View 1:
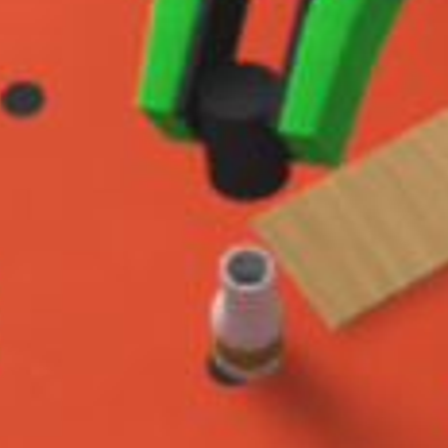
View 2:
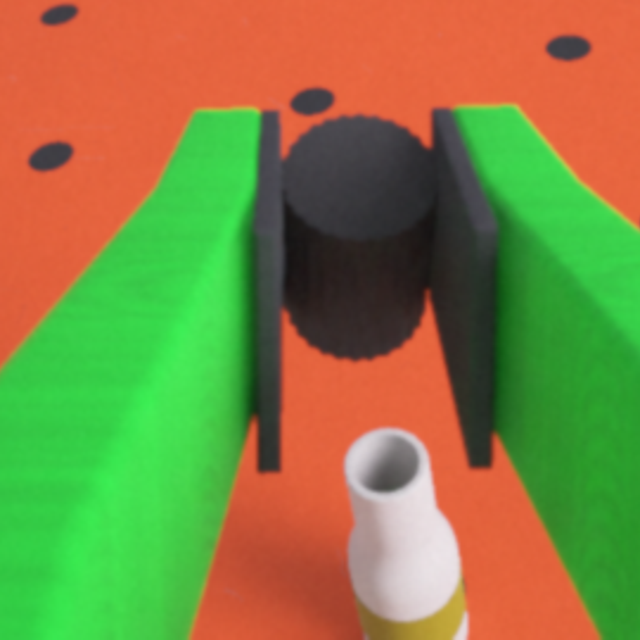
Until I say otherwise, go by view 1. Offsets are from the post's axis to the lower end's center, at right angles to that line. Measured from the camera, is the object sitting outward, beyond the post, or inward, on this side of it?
Outward
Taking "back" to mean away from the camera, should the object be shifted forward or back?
forward
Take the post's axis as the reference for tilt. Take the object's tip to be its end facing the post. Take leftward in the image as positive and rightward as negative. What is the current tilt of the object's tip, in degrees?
-4°
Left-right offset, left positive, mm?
-1 mm
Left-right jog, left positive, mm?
1 mm
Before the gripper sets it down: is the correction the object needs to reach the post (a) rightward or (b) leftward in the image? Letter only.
b
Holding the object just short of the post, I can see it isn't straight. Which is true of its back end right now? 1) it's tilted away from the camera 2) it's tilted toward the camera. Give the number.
1
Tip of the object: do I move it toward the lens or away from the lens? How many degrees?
Away from the lens, 13°
